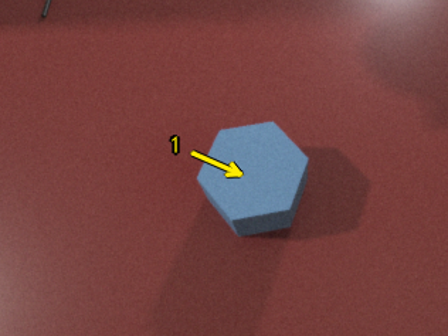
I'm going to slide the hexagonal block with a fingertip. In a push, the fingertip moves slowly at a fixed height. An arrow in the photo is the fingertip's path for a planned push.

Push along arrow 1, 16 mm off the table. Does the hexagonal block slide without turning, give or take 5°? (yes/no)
yes
